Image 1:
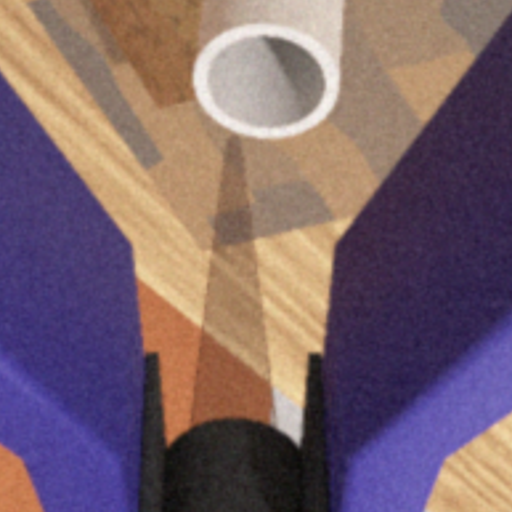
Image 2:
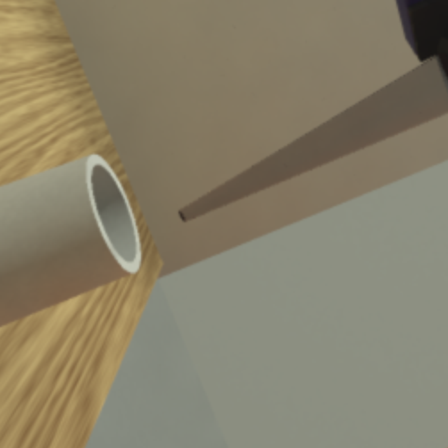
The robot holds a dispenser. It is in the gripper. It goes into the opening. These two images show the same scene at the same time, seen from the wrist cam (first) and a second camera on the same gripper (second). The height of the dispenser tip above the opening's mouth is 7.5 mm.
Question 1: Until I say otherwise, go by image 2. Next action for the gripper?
Swing the dispenser's tail end 6.2 deg toward the bottom of the picture and 2.1 deg away from the viewer, pivoting on its tip. Move the dispenser 3.7 mm toward the top of the picture. Then push it straight in.
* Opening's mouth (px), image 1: [266, 84]
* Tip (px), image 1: [233, 142]
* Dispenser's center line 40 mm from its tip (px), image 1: [233, 429]
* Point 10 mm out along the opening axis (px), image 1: [260, 149]
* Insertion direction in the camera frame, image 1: [0.08, -0.89, 0.44]
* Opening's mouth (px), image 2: [114, 212]
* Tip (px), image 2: [181, 216]
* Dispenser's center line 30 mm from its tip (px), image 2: [380, 116]
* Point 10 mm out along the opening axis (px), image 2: [191, 184]
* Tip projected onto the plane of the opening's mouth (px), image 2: [124, 238]
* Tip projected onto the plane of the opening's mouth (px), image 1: [238, 94]
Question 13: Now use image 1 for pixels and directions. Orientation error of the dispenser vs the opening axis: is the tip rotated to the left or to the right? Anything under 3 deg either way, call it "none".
Left
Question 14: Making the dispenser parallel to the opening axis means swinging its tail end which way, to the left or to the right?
Left
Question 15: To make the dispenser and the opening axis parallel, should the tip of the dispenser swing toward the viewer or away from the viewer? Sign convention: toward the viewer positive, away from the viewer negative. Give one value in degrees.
+4.9
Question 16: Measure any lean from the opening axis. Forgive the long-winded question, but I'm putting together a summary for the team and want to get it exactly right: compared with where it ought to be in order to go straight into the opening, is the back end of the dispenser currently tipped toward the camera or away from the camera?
Toward
